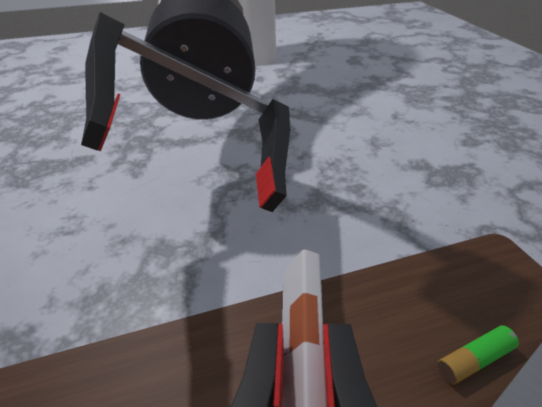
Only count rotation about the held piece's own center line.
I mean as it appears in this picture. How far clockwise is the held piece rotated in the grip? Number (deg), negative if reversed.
+28
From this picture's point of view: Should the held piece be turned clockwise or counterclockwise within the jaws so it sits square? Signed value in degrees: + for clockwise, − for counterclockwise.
-28
